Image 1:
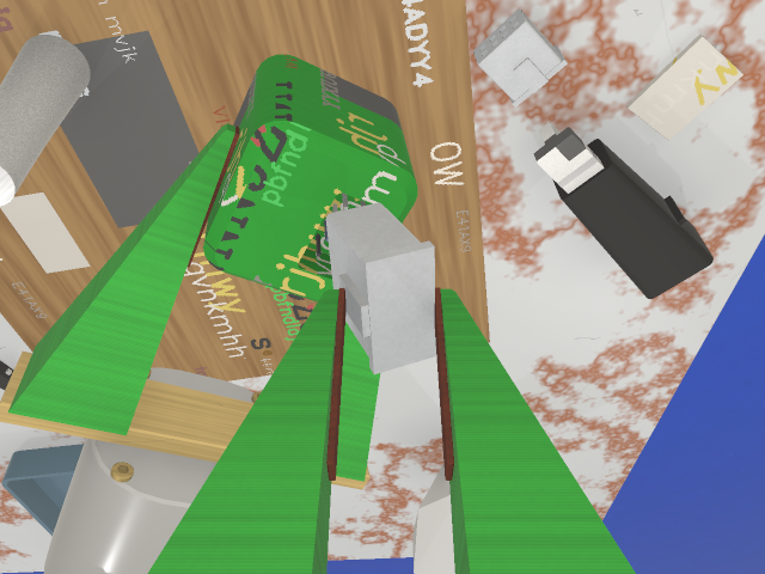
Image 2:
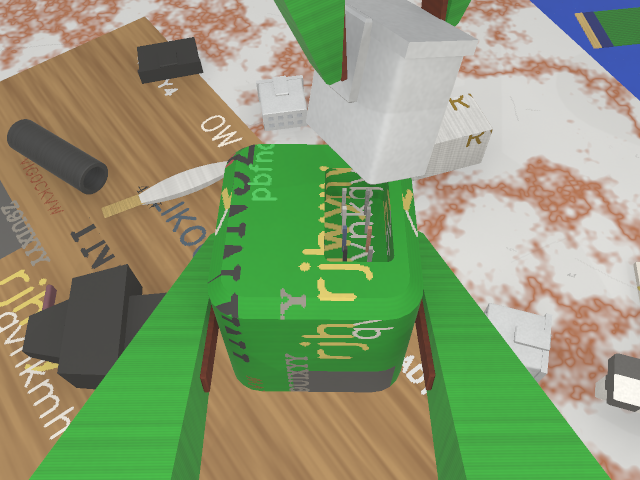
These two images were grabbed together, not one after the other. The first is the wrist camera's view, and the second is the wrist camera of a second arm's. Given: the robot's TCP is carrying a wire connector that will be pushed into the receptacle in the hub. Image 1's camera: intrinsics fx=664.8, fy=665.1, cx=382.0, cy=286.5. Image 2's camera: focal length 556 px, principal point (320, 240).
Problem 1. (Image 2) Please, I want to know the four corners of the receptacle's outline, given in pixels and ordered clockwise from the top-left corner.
(324, 167), (387, 168), (394, 262), (323, 261)
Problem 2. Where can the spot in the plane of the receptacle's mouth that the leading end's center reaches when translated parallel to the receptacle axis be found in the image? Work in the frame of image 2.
(359, 191)
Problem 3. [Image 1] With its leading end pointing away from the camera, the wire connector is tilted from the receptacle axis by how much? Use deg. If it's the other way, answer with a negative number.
+9
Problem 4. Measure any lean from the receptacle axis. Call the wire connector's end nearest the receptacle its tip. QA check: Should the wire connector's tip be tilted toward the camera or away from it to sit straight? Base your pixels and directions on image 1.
The tip should be tilted 9° toward the camera.
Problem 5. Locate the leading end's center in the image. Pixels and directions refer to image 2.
(362, 147)
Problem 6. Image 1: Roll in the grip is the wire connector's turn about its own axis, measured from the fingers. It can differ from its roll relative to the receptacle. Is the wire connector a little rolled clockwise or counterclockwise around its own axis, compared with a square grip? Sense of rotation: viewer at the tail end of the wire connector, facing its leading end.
counterclockwise
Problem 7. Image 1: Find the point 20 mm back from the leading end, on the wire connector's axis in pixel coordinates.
(400, 309)
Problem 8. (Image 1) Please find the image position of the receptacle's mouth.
(341, 240)
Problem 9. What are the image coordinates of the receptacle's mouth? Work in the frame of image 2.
(357, 211)
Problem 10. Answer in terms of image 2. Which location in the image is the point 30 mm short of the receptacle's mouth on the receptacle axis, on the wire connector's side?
(370, 61)
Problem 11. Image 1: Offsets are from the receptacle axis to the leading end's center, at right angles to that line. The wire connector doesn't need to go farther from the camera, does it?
Yes, it does.
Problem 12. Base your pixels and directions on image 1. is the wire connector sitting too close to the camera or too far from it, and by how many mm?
too close to the camera, 3.7 mm
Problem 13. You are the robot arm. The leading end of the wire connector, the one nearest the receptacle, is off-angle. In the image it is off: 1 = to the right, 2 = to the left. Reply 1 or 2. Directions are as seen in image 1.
2
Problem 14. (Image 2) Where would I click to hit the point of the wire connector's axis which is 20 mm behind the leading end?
(393, 19)
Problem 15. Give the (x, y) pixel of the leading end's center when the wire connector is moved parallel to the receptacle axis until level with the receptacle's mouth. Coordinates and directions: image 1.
(354, 223)
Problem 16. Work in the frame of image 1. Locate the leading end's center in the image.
(358, 256)
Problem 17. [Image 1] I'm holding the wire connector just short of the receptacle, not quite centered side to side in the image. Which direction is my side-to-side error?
Rightward.
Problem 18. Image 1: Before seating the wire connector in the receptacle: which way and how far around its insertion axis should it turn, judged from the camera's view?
clockwise 29°
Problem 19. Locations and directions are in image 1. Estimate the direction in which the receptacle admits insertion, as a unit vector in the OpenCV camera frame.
[-0.11, -0.65, 0.75]
